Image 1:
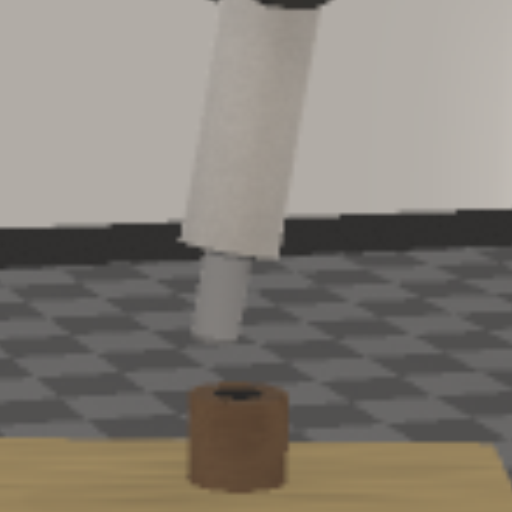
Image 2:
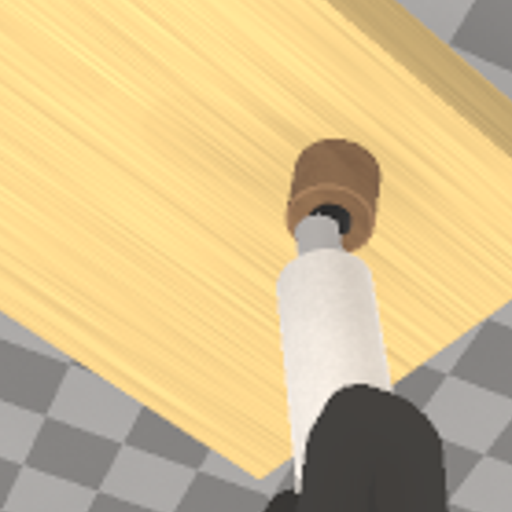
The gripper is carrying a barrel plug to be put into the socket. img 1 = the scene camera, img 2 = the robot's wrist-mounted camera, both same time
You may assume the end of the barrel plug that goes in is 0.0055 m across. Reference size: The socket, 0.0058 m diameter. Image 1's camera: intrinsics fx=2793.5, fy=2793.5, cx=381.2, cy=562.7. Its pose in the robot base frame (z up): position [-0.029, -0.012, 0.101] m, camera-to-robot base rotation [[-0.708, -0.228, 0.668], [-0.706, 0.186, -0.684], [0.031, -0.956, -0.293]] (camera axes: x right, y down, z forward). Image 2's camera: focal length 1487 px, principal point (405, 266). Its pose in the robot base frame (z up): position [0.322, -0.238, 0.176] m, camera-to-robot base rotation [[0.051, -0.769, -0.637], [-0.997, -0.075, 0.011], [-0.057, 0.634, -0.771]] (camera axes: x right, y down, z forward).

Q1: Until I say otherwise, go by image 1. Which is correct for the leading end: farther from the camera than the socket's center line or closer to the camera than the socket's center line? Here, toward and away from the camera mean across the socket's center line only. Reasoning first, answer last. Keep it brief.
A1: Image 1: leading end at (213, 342), socket at (238, 393)
Image 2: leading end at (316, 227), socket at (330, 220)
Let g be the gap along the axis, d the offset away from image 1's camera, and s the offset to the right in image 1
s ≈ -3.0 mm
In image 1 it looks 5.8 mm out along the axis: 0.97 g + 0.24 d = 5.8
In image 2 it looks 1.1 mm out along the axis: 0.62 g - 0.63 d + 0.47 s = 1.1
Solving: g = 5.6 mm, d = 1.5 mm
So: Farther

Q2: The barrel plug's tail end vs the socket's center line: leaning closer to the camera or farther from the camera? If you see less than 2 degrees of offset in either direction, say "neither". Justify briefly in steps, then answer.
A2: If it were straight, the barrel plug would be seen about 77° from end-on
It's seen about 84° from end-on
Its tail end leans 84 - 77 = 7° farther from the camera, so its leading end points closer to the camera
So: Farther

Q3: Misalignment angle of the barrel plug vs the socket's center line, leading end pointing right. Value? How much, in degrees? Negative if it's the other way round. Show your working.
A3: Leading end at (213, 342)
30 mm back along its center line: (257, 84)
If it were straight, that would be at (216, 82)
The difference has a component of 40.4 px right
At about 8.82 px/mm, that's 40.4 / 8.82 = 4.6 mm
Its tail end leans asin(4.6 / 30) = 9° that way, so its leading end points left
So: -9

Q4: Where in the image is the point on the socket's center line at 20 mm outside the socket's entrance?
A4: (241, 223)

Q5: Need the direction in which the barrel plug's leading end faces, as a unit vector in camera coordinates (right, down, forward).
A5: [-0.18, 0.97, 0.17]

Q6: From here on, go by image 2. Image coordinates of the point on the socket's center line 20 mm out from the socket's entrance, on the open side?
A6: (314, 323)

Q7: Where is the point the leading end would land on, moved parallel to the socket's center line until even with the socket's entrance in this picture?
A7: (321, 200)

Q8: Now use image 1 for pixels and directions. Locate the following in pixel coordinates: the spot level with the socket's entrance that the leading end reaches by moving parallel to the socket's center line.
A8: (212, 390)
